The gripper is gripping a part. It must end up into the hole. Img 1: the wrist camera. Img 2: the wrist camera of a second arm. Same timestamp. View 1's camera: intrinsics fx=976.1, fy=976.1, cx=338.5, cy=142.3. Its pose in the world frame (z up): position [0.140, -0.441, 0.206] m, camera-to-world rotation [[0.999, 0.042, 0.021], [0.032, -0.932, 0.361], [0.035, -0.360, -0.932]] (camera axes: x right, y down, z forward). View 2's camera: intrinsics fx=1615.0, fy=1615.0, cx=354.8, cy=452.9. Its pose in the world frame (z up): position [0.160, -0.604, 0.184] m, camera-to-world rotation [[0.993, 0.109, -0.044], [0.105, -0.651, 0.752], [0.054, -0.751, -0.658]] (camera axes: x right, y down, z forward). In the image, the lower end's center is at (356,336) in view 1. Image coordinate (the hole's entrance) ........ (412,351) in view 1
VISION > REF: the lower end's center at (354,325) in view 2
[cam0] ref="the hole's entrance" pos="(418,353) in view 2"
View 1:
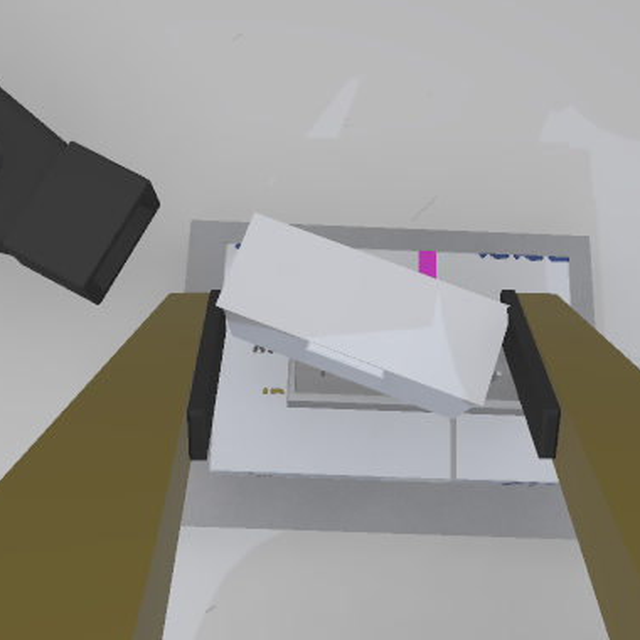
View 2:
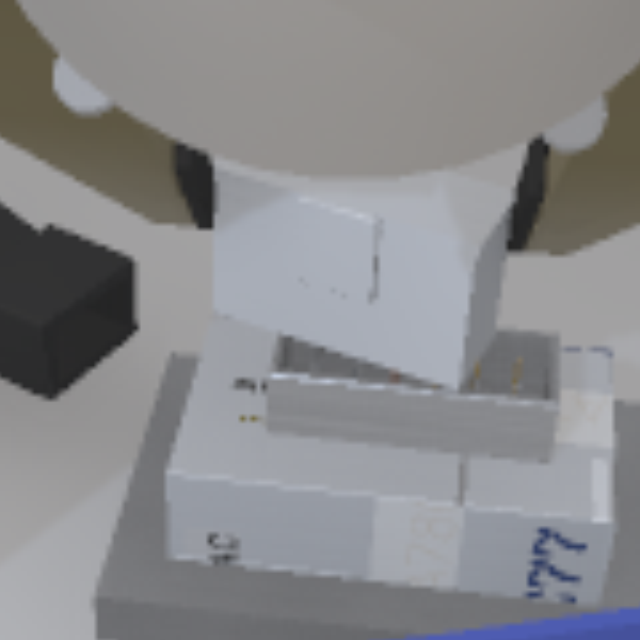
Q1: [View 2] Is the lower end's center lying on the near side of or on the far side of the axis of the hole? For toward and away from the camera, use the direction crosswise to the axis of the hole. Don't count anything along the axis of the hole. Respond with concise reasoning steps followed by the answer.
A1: Lower end at (354,325), hole at (418,353)
Gap along the axis ≈ 2.5 mm
Pushed straight in, it lands at (353,339)
Its miss has a component of 8.6 px to the far side
Scale that way ≈ 4.09 px/mm
Offset = 8.6 / 4.09 = 2.1 mm
So: far side
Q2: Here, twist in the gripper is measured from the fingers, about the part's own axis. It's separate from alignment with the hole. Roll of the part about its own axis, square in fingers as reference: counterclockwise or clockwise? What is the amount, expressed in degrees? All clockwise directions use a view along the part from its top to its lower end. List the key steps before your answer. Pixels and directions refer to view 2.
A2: Across its lower end, its midline runs from (236,288) to (476,364)
Square in the fingers, that would run from (222,314) to (485,336)
So it's rolled about 21° clockwise
So: 21° clockwise
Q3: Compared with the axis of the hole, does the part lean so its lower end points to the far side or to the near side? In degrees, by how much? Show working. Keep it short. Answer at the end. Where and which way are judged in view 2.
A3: If it were straight, the part would be seen about 53° from end-on
It's seen about 53° from end-on
Its top leans 53 - 53 = 0°
So: 0°
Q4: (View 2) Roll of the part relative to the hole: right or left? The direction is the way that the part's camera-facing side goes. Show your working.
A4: Across its lower end, its midline runs from (236,288) to (476,364)
Matched to the hole, that would run from (223,311) to (485,339)
So it's rolled about 18° left
So: left
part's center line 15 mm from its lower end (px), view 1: (361,319)
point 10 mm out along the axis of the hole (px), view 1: (419,341)
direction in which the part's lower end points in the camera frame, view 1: [-0.03, 0.36, 0.93]
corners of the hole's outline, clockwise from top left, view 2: (291,308), (553,336), (551,399), (277,370)
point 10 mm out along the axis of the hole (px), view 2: (423,297)
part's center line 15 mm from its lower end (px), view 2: (359,240)
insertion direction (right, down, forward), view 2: [-0.05, 0.75, 0.66]
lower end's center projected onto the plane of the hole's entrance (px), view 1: (355,339)
